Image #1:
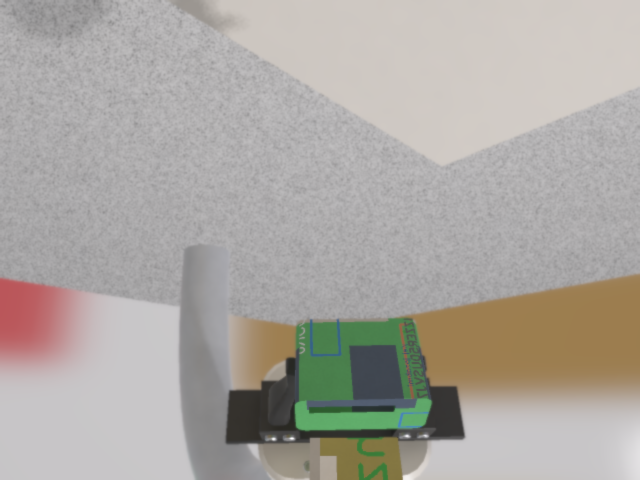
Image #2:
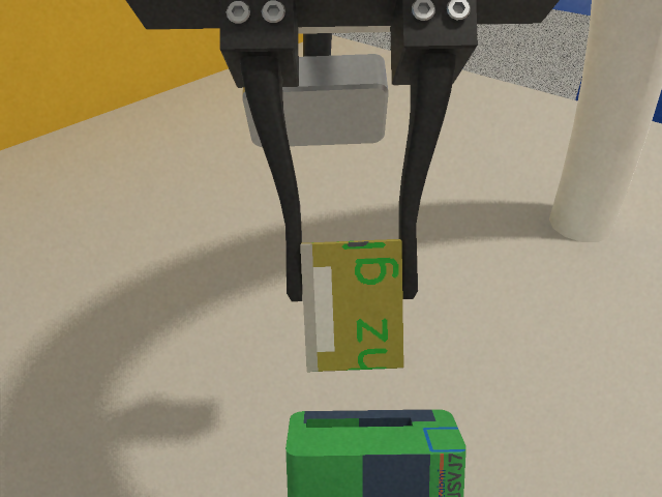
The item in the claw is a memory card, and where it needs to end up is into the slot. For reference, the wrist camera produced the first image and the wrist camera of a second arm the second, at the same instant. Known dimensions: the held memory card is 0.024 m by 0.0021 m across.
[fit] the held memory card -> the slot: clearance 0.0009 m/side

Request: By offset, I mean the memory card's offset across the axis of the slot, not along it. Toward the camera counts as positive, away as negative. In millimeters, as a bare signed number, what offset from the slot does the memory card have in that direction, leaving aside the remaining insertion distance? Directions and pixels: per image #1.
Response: 5
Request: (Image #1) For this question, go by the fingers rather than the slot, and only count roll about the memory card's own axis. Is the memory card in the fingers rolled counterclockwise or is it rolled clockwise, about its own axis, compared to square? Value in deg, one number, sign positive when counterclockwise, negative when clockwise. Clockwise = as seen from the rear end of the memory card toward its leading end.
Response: 0.0
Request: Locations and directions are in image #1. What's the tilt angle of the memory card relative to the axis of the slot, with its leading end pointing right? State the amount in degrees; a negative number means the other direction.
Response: 1.1
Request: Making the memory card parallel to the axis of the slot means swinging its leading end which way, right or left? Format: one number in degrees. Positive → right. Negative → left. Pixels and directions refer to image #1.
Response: -1.1
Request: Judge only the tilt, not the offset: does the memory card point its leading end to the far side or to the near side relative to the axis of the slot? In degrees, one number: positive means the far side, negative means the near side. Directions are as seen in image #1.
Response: 3.5
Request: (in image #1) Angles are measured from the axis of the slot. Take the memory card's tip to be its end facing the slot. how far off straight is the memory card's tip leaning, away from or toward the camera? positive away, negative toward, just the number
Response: +3.5°
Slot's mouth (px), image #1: (352, 409)
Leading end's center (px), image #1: (353, 439)
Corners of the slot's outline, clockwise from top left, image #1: (309, 407), (395, 405), (394, 411), (309, 413)
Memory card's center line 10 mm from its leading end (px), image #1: (355, 475)
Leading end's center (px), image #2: (355, 368)
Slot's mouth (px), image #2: (359, 422)
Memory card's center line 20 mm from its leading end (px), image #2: (352, 290)
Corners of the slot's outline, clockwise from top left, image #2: (306, 419), (410, 417), (413, 426), (305, 427)
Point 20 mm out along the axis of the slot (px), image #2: (358, 346)
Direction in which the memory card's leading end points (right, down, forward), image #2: [0.04, 0.98, 0.17]
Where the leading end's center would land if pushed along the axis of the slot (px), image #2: (355, 411)
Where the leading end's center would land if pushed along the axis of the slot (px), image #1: (350, 400)
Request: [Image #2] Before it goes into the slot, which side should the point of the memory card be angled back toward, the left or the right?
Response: It should be angled back toward the left.
